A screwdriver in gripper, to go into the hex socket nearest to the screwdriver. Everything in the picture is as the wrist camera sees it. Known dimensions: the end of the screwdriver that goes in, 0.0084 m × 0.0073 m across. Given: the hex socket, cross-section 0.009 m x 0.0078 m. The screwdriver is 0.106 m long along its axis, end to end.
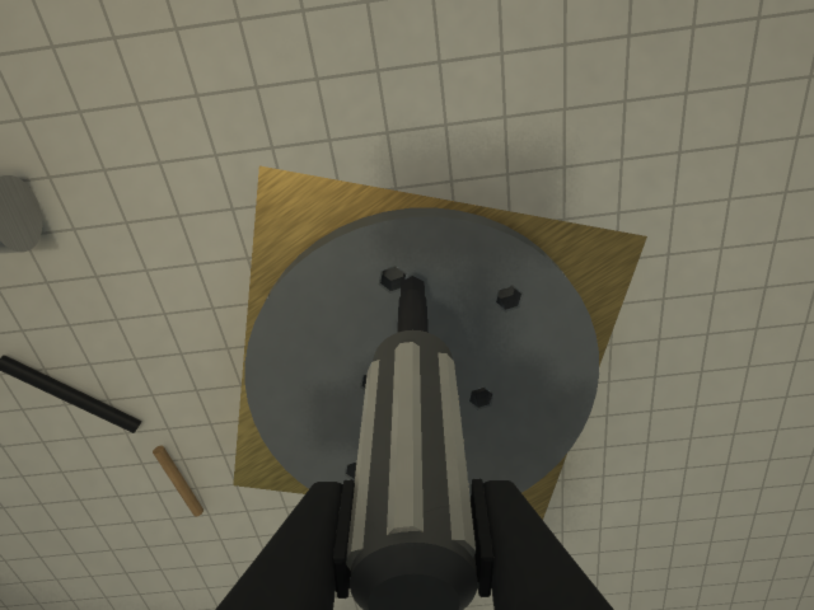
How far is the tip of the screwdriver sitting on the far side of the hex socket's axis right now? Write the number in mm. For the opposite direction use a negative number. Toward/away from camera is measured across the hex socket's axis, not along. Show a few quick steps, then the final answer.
Leading end at (412, 287), hex socket at (393, 279)
Gap along the axis ≈ 10.1 mm
Pushed straight in, it lands at (411, 275)
Its miss has a component of 3.9 px nearer to the camera
Scale that way ≈ 2.82 px/mm
Offset = 3.9 / 2.82 = 1.4 mm
Final answer: -1.4
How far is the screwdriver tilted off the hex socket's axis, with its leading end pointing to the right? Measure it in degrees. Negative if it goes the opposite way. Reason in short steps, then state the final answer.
Leading end at (412, 287)
50 mm back along its center line: (413, 382)
If it were straight, that would be at (419, 369)
The difference has a component of 6.5 px to the left
At about 4.26 px/mm, that's 6.5 / 4.26 = 1.5 mm
Its back end leans asin(1.5 / 50) = 2° that way, so its leading end points to the right
Final answer: +2
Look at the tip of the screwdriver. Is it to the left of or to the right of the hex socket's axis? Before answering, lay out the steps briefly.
Leading end at (412, 287), hex socket at (393, 279)
Gap along the axis ≈ 10.1 mm
Pushed straight in, it lands at (411, 275)
Its miss has a component of 18.8 px to the right
Scale that way ≈ 3.04 px/mm
Offset = 18.8 / 3.04 = 6.2 mm
Final answer: right
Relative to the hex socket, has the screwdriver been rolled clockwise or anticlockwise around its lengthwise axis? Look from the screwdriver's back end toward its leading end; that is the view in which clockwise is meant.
anticlockwise
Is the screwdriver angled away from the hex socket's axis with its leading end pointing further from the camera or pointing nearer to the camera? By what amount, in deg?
nearer, 4°
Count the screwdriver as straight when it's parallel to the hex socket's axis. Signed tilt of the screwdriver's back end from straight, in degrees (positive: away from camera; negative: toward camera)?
+4°
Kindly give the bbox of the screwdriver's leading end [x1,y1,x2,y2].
[402, 277, 422, 296]
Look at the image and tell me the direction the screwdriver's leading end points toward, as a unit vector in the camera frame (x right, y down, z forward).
[-0.01, -0.47, 0.88]
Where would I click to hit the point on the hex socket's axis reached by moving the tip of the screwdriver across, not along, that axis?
(393, 291)
